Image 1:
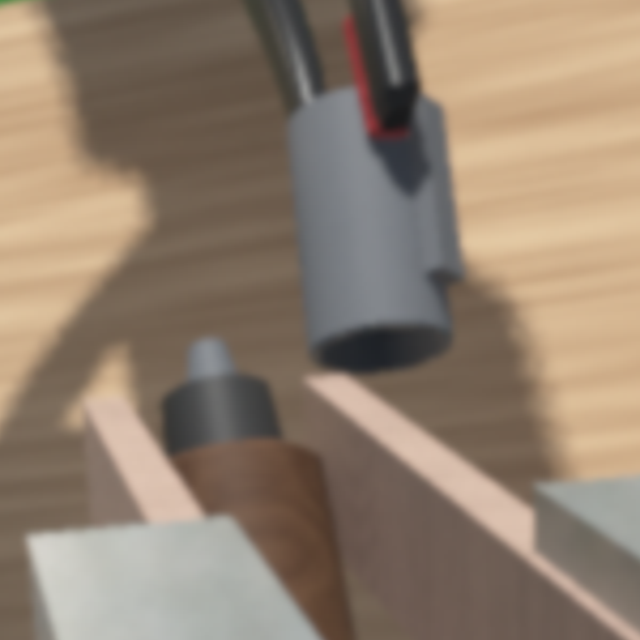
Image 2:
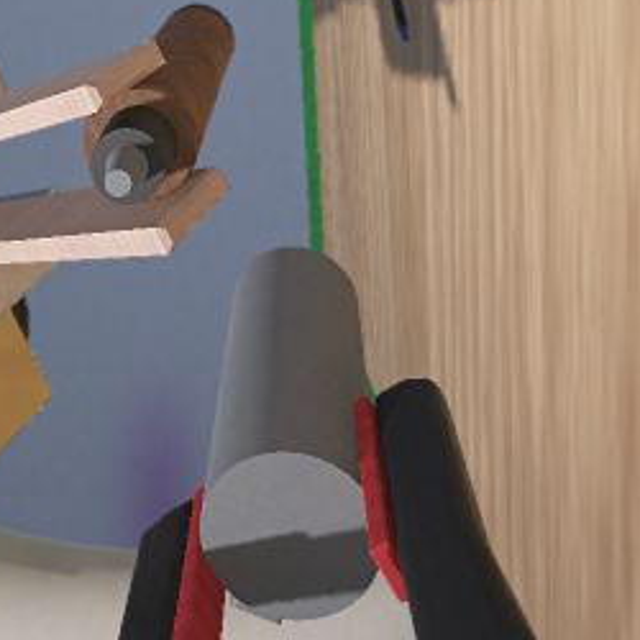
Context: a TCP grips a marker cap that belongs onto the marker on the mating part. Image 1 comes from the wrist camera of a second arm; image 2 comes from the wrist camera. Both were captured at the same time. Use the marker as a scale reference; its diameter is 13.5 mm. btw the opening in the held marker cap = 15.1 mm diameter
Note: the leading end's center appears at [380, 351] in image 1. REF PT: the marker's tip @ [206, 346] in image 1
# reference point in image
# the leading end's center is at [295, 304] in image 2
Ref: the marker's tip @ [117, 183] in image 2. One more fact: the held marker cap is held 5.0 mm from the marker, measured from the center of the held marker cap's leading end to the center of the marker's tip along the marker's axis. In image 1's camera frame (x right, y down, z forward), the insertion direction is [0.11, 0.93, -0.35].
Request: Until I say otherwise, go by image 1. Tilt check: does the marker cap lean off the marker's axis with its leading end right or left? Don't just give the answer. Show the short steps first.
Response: Leading end at [380, 351]
30 mm back along its center line: [357, 133]
If it were straight, that would be at [336, 142]
The difference has a component of 21.3 px right
At about 7.96 px/mm, that's 21.3 / 7.96 = 2.7 mm
Its back end leans asin(2.7 / 30) = 5° that way, so its leading end points left
Answer: left
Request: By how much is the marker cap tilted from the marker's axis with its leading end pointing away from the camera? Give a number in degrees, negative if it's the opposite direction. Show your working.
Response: Leading end at [380, 351]
30 mm back along its center line: [357, 133]
If it were straight, that would be at [336, 142]
The difference has a component of 5.0 px towards the camera
At about 3.94 px/mm, that's 5.0 / 3.94 = 1.3 mm
Its back end leans asin(1.3 / 30) = 2° that way, so its leading end points away from the camera
Answer: 2
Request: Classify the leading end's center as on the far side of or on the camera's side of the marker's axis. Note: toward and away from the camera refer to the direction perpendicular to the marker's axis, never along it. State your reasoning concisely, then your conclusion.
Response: Image 1: leading end at [380, 351], marker at [206, 346]
Image 2: leading end at [295, 304], marker at [117, 183]
Let g be the gap along the axis, d the offset away from image 1's camera, and s the offset to the right in image 1
s ≈ 19.6 mm
In image 1 it looks -4.2 mm out along the axis: 0.91 g - 0.41 d + 0.02 s = -4.2
In image 2 it looks 30.1 mm across the axis (right is positive): 0.74 d + 0.67 s = 30.1
Solving: g = 5.3 mm, d = 22.9 mm
Answer: far side
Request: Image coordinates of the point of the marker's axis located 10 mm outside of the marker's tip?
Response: [193, 267]
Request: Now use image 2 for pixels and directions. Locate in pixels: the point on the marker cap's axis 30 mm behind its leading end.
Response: [291, 518]
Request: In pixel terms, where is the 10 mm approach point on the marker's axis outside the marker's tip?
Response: [100, 215]
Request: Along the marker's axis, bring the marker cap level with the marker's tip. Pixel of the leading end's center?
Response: [295, 284]
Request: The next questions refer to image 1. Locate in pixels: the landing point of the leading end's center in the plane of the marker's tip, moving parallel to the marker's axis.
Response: [388, 387]
